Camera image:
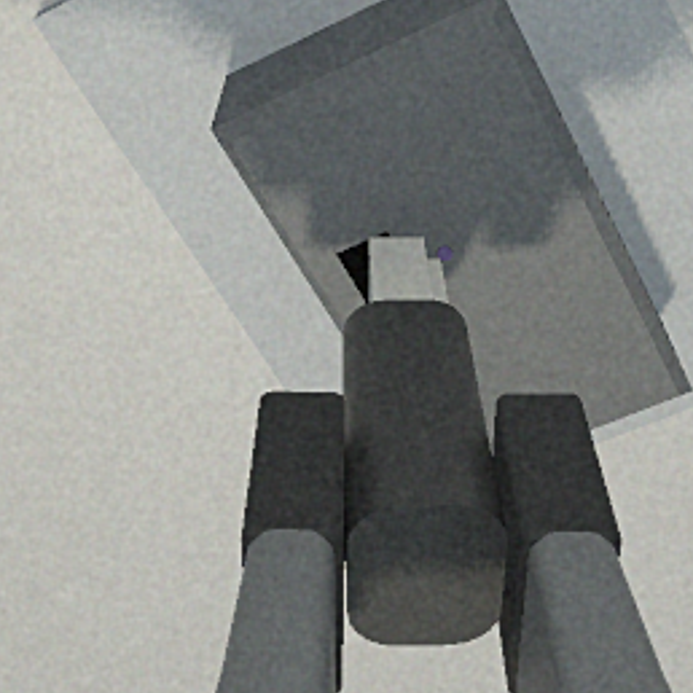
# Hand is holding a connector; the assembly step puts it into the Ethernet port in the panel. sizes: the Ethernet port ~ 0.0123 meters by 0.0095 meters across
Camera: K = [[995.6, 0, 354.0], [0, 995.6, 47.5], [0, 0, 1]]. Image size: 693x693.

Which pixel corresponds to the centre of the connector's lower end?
(395,275)
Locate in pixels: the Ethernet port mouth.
(383,278)
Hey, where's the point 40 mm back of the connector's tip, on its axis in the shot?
(423,558)
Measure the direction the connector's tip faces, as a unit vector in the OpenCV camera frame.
[-0.03, -0.40, 0.91]
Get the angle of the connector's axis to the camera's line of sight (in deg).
37 deg
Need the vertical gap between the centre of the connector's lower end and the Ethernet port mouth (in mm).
3.1 mm
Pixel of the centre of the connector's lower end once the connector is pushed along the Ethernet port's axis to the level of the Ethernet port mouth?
(394,261)
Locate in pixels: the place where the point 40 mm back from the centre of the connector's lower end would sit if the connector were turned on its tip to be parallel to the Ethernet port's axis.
(412,549)
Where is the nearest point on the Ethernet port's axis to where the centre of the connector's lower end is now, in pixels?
(384,293)
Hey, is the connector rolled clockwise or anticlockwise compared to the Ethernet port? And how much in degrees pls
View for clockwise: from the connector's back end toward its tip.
Clockwise, 27 deg
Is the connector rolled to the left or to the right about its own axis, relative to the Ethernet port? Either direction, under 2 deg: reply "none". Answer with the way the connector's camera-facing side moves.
Right
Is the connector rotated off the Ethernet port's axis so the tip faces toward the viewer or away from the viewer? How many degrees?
Toward, 2 deg
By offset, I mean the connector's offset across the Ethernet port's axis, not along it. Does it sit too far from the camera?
No.
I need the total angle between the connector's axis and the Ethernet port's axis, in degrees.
2 deg
